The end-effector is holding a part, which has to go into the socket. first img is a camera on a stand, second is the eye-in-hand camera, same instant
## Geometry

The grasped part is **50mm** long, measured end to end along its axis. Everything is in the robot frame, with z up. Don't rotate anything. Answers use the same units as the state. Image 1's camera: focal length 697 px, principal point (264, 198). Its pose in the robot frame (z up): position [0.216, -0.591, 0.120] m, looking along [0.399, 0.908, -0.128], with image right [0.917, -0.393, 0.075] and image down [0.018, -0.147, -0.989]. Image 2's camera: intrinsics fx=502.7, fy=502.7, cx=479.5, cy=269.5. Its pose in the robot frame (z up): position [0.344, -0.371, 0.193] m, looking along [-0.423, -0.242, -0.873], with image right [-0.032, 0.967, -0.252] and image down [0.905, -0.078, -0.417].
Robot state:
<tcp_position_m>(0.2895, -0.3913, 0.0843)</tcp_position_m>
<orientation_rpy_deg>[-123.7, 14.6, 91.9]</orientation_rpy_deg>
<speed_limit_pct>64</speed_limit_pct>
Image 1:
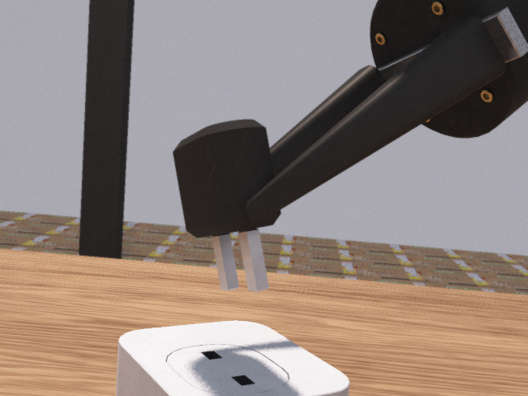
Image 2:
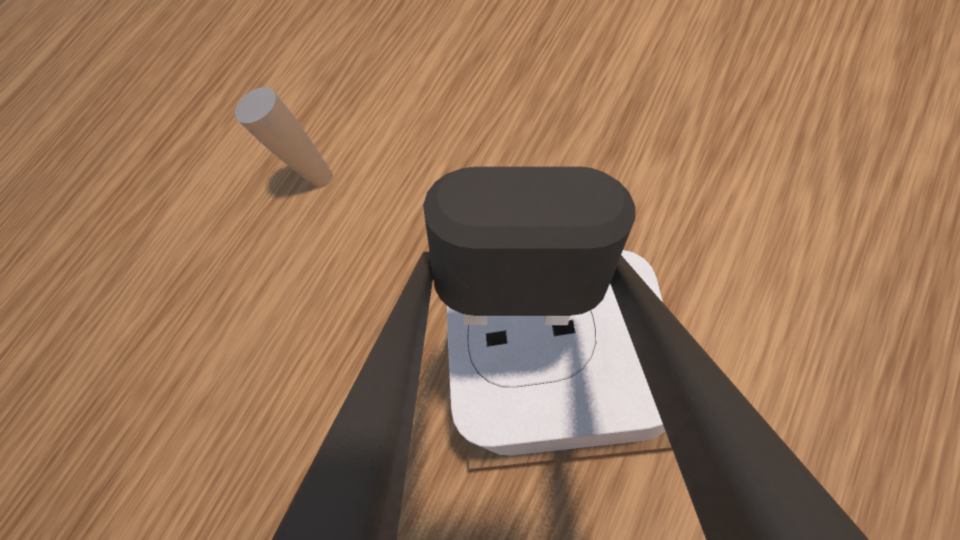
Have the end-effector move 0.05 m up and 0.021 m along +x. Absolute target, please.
(0.3105, -0.3913, 0.1343)
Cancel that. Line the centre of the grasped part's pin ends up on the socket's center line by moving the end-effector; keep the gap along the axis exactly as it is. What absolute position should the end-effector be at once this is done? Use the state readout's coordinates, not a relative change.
(0.2856, -0.3914, 0.0843)
